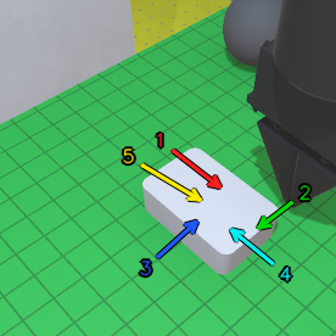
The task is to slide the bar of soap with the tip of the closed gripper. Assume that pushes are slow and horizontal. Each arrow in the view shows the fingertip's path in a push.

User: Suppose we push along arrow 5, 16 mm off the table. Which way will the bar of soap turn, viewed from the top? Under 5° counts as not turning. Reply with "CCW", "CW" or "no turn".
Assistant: no turn
